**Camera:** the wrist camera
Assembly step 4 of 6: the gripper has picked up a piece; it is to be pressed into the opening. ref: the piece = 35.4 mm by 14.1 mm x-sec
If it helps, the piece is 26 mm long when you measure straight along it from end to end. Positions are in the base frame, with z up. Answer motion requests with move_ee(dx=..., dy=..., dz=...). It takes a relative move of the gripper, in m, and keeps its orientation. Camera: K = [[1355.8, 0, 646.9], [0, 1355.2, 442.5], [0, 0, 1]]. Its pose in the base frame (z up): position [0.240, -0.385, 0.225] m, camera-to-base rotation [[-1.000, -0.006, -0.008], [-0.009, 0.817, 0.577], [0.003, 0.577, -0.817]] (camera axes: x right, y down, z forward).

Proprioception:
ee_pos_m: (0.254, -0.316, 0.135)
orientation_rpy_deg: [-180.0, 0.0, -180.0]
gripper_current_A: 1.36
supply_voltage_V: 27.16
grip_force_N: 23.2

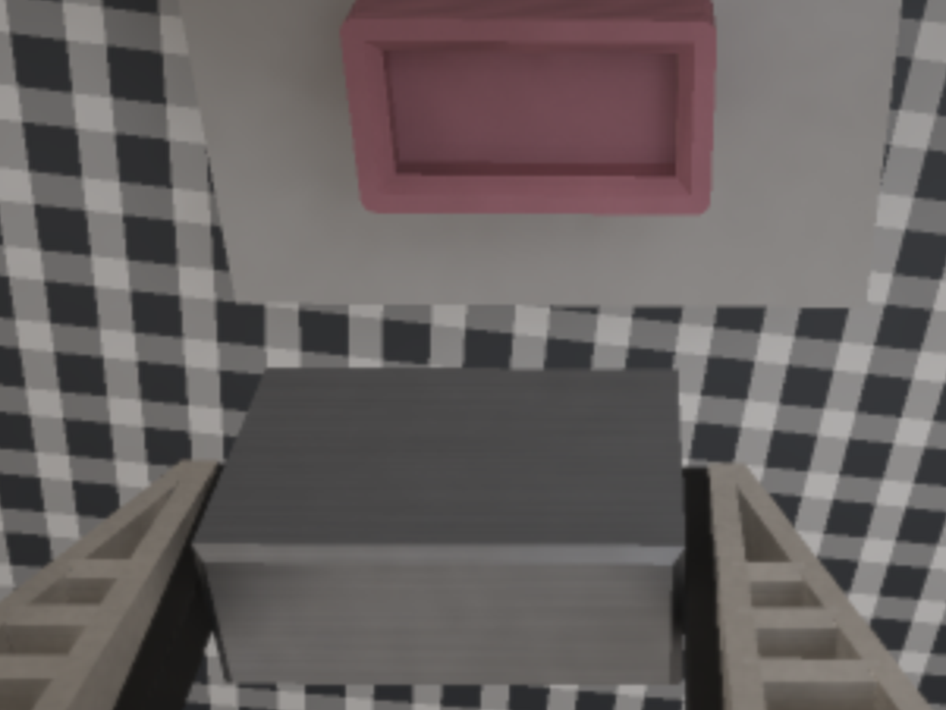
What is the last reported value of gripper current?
1.36 A
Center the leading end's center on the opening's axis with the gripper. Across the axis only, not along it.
move_ee(dx=0.000, dy=0.000, dz=0.000)
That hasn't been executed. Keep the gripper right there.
move_ee(dx=0.000, dy=0.000, dz=0.000)
